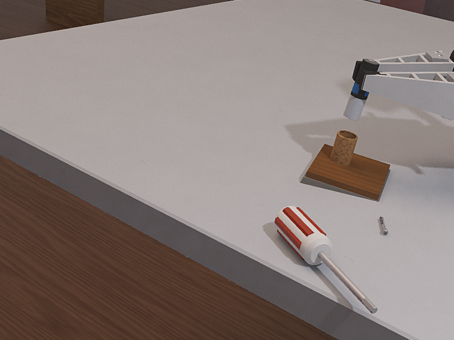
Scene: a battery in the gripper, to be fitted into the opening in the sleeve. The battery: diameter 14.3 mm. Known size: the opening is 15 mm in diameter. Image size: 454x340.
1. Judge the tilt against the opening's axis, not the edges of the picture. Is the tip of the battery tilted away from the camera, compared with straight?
No
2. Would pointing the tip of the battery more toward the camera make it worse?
Yes
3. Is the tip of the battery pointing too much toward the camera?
Yes
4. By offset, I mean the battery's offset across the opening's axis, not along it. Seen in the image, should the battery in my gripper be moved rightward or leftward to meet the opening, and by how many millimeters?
Rightward, 1.5 mm
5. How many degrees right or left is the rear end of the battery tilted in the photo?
3° right.
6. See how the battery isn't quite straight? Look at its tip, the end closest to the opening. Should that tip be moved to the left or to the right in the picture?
Right
